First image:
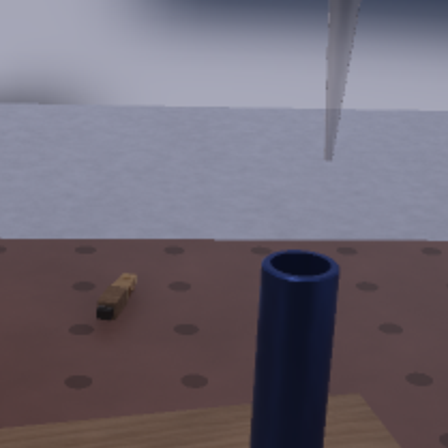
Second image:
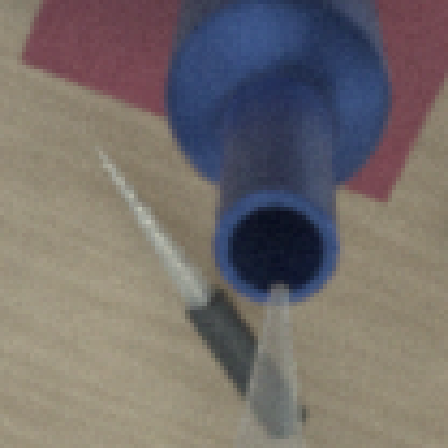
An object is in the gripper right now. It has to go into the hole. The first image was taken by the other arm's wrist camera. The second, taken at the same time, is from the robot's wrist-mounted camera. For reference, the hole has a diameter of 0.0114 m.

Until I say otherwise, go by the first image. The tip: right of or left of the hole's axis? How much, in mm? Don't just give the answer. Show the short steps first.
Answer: Tip at (327, 160), hole at (300, 263)
Gap along the axis ≈ 21.6 mm
Pushed straight in, it lands at (318, 272)
Its miss has a component of 18.0 px right
Scale that way ≈ 5.46 px/mm
Offset = 18.0 / 5.46 = 3.3 mm
So: right, 3.3 mm
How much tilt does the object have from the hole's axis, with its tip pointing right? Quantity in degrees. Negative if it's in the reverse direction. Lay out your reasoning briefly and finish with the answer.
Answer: Tip at (327, 160)
20 mm back along its center line: (339, 46)
If it were straight, that would be at (337, 46)
The difference has a component of 2.1 px right
At about 5.99 px/mm, that's 2.1 / 5.99 = 0.4 mm
Its tail end leans asin(0.4 / 20) = 1° that way, so its tip points left
So: -1
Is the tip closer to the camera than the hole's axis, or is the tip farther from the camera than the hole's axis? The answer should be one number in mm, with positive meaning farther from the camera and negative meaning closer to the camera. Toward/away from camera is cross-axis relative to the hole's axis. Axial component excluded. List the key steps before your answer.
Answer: The first image: tip at (327, 160), hole at (300, 263)
The second image: tip at (279, 291), hole at (276, 250)
Let g be the gap along the axis, d the offset away from the first image's camera, and s the offset to the right in the first image
s ≈ 3.3 mm
In the first image it looks 18.5 mm out along the axis: 0.92 g + 0.38 d = 18.5
In the second image it looks 0.4 mm across the axis (right is positive): -0.73 d - 0.68 s = 0.4
Solving: g = 21.6 mm, d = -3.6 mm
So: -3.6
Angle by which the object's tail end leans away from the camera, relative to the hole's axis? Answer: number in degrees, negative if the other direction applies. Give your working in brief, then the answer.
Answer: Tip at (327, 160)
20 mm back along its center line: (339, 46)
If it were straight, that would be at (337, 46)
The difference has a component of 0.4 px farther from the camera
At about 1.11 px/mm, that's 0.4 / 1.11 = 0.4 mm
Its tail end leans asin(0.4 / 20) = 1° that way, so its tip points closer to the camera
So: 1
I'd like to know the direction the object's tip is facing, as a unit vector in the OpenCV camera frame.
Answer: [-0.06, 0.94, 0.34]
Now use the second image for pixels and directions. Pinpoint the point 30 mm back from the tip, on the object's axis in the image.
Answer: (270, 433)
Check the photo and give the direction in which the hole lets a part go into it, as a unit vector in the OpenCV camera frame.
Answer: [0.15, -0.31, 0.94]
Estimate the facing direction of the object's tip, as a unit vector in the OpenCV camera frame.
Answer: [0.17, -0.31, 0.93]
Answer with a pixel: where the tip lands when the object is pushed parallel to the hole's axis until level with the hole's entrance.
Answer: (279, 211)
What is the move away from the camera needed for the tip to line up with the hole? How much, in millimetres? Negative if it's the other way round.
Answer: 4.8
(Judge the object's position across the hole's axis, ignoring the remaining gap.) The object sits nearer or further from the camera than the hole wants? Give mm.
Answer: Nearer, 4.8 mm.
